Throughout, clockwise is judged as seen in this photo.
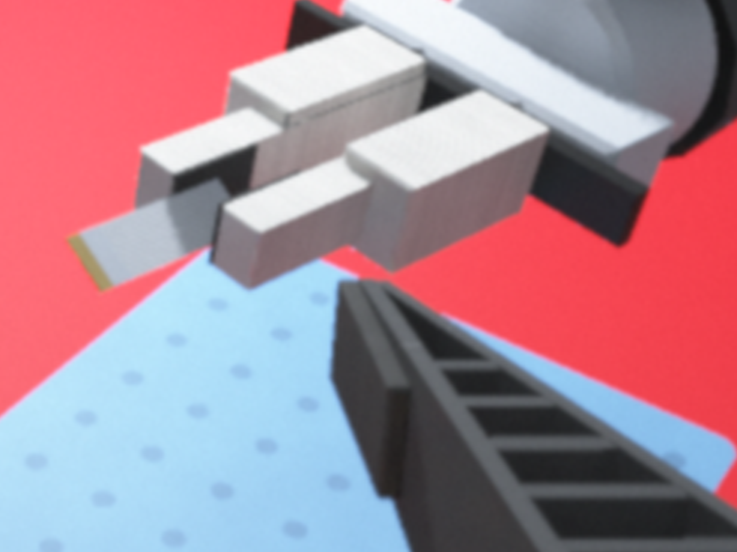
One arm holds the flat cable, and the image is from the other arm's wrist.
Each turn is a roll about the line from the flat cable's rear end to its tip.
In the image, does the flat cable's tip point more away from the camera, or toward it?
Toward
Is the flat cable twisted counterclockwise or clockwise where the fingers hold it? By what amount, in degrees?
Clockwise, 26 degrees
